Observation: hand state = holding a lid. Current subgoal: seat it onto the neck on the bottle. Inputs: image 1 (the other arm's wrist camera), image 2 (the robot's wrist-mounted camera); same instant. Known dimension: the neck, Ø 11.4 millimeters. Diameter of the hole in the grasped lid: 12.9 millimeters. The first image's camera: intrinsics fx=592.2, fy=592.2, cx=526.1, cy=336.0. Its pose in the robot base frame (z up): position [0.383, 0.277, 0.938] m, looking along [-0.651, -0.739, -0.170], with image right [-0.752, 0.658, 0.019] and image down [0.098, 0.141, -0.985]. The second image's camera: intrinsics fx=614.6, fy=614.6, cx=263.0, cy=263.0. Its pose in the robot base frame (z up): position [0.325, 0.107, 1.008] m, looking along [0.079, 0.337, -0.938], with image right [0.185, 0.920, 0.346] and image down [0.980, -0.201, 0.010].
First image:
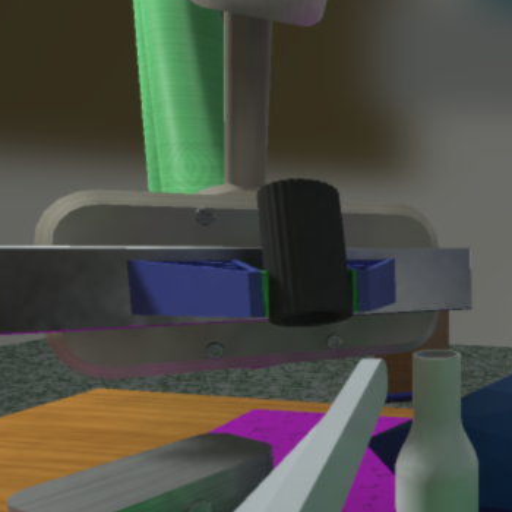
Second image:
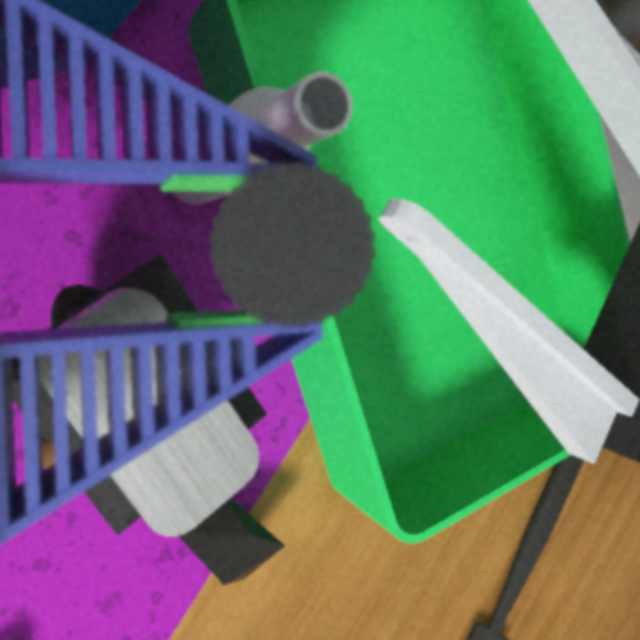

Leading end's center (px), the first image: (312, 318)
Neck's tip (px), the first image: (436, 353)
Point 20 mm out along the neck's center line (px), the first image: (436, 269)
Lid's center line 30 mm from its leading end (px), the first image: (298, 195)
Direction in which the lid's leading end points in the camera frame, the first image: [0.16, 0.98, -0.15]
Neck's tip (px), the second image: (324, 103)
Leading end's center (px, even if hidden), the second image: (286, 249)
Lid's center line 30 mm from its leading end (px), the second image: (292, 245)
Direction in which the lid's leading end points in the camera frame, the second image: [0.01, -0.01, 1.00]
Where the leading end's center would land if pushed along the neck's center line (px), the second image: (267, 249)
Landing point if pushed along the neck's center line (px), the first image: (313, 354)
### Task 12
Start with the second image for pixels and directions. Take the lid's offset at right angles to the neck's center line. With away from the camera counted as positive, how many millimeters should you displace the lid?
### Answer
19 mm
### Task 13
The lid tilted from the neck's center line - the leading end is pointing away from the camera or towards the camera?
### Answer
Away
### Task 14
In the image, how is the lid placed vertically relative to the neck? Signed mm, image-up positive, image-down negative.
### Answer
-21 mm
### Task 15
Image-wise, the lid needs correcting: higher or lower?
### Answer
Higher
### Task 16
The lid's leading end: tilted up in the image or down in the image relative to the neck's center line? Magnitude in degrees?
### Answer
Down, 7°
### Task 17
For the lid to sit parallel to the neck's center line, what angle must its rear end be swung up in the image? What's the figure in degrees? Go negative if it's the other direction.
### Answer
-7
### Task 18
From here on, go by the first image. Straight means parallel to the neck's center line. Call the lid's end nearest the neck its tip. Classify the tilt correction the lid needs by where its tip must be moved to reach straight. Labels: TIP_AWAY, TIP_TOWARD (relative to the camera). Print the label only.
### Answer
TIP_AWAY
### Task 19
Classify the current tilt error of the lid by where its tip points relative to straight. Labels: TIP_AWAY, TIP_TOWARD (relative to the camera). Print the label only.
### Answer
TIP_TOWARD
